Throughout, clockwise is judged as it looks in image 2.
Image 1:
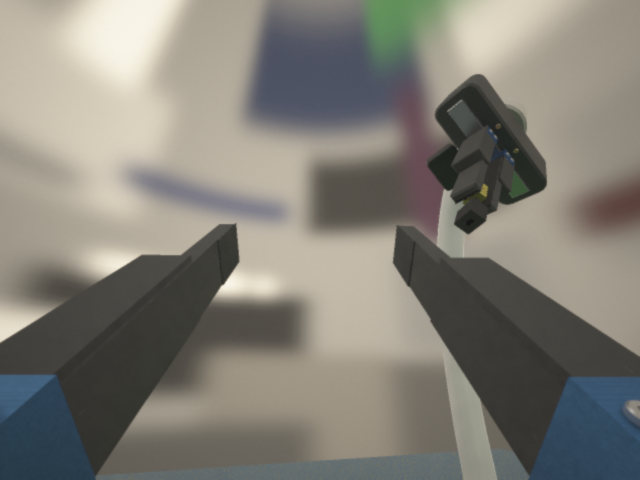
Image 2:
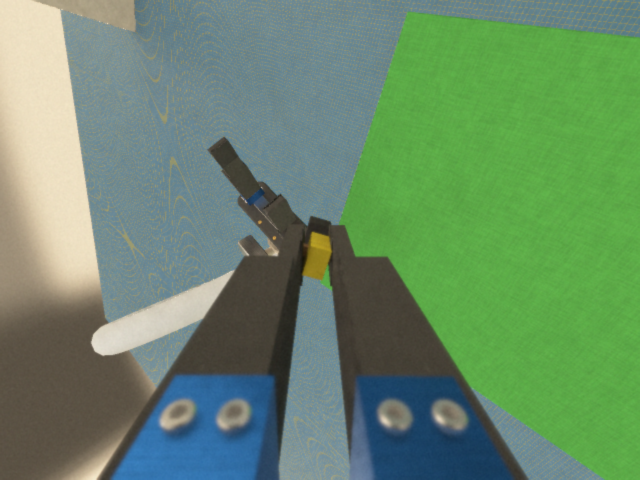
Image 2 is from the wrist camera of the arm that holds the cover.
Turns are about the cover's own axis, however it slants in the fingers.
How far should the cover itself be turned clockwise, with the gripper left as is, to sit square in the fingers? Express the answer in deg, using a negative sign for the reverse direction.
-16
